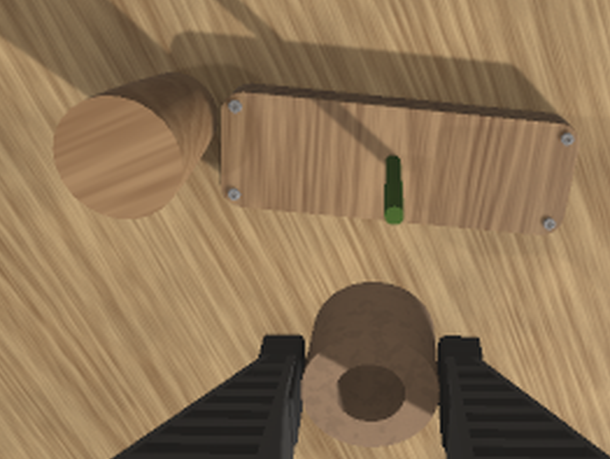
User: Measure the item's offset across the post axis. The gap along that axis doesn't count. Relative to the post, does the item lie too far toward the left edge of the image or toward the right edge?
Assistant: It lies too far toward the left edge.
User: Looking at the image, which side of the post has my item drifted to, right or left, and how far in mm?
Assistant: Left, 5 mm
